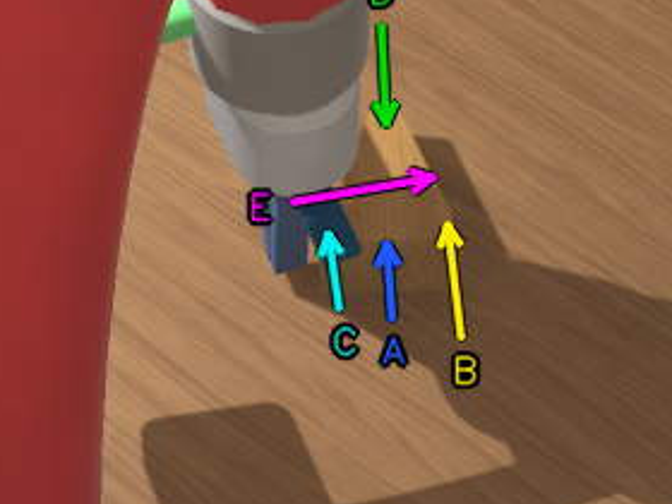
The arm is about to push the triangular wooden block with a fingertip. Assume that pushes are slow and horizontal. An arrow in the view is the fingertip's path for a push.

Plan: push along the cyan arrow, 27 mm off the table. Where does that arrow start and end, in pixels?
From [339, 308] to [328, 233]

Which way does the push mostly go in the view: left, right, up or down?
up

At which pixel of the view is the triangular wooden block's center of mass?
[387, 210]

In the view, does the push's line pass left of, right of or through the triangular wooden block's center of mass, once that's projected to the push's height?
Left of it

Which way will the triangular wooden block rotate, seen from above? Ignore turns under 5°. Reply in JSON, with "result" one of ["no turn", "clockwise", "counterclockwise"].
{"result": "clockwise"}
